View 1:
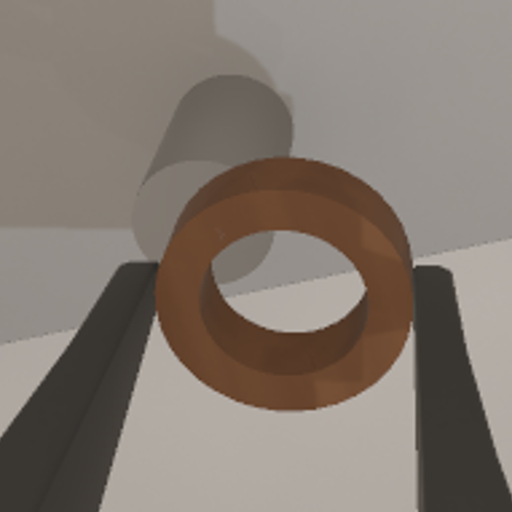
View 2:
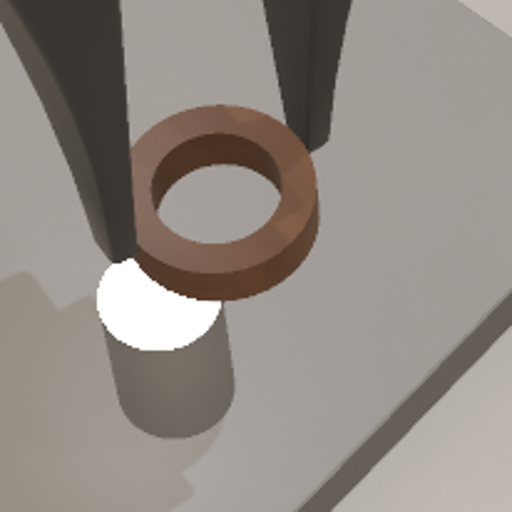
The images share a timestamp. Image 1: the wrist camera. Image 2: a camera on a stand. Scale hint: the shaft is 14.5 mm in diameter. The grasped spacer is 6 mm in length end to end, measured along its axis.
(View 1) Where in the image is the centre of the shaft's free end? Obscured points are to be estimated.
(202, 224)
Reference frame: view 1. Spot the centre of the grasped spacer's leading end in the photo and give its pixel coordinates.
(290, 265)
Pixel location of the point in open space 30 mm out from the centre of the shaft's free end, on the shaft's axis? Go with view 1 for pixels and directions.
(132, 444)
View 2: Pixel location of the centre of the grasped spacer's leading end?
(221, 218)
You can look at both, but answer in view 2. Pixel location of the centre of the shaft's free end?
(159, 296)
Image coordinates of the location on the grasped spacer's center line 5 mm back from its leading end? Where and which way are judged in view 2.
(217, 194)
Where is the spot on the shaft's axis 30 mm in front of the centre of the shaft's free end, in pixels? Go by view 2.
(133, 148)
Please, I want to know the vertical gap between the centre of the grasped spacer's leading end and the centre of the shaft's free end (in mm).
7.5 mm
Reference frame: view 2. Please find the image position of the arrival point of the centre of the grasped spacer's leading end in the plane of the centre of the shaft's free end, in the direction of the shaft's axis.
(226, 253)
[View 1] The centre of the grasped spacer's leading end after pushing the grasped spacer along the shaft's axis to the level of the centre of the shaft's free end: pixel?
(297, 222)
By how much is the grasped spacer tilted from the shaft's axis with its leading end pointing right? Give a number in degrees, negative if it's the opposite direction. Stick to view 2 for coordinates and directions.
0.7
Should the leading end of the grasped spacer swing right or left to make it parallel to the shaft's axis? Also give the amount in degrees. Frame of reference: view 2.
left, 0.7°
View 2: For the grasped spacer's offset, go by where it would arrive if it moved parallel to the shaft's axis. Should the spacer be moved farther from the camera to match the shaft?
No
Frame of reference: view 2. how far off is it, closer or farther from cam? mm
farther, 4.5 mm
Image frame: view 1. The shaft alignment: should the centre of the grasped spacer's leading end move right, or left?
left
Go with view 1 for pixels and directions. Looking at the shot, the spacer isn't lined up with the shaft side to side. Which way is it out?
Right
